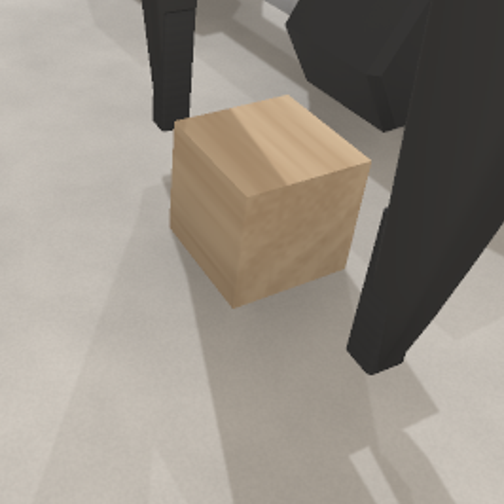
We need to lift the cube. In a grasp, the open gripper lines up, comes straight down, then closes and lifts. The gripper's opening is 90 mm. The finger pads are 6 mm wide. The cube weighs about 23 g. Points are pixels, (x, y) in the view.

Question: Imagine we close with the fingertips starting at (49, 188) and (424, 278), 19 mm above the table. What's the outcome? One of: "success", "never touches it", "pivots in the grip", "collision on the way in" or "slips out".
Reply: slips out
